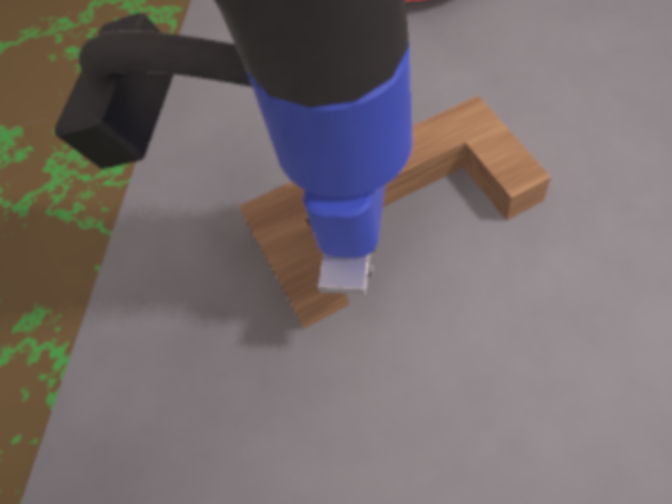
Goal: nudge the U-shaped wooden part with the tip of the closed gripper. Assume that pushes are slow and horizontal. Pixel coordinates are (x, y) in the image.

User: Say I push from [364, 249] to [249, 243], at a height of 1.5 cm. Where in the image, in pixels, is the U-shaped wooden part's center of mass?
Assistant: [389, 191]

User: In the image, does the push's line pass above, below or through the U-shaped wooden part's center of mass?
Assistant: Below it

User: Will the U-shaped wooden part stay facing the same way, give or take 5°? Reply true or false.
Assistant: false
